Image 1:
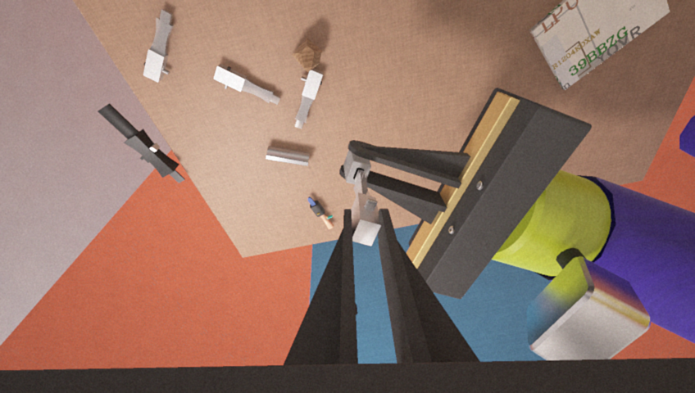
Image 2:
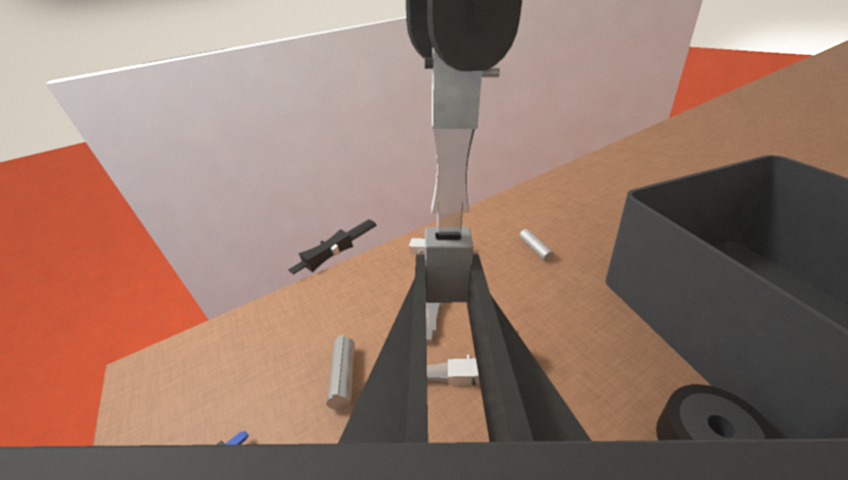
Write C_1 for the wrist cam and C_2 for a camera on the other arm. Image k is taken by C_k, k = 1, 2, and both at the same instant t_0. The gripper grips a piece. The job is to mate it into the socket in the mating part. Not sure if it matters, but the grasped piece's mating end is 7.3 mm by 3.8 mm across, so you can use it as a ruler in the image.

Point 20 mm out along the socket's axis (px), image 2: (450, 177)
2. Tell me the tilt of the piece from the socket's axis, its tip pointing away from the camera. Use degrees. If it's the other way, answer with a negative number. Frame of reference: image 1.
+3
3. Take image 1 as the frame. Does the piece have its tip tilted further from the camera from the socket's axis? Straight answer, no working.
Yes
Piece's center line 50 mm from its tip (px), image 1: (365, 225)
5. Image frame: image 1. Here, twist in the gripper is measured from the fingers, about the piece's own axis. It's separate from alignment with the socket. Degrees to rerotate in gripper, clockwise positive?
-19°
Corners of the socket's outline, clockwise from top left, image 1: (357, 166), (364, 169), (360, 181), (352, 179)
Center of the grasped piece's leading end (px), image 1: (359, 175)
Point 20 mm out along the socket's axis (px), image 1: (362, 191)
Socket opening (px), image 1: (358, 174)
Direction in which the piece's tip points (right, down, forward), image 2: [0.00, 0.86, 0.52]
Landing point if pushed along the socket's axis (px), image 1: (359, 174)
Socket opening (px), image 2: (448, 235)
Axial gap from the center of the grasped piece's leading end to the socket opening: 1.8 mm
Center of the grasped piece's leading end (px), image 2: (449, 231)
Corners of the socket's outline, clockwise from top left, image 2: (434, 231), (460, 231), (462, 240), (435, 240)
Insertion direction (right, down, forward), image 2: [0.00, 0.82, 0.58]
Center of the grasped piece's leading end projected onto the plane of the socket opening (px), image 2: (448, 236)
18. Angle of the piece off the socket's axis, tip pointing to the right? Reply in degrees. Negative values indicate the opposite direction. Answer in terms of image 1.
+3
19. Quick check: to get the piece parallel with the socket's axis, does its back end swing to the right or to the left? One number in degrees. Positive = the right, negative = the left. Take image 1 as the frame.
+3
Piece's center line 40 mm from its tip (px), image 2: (455, 95)
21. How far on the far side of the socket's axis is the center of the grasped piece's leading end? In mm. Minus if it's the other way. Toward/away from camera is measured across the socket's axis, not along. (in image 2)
-0.3
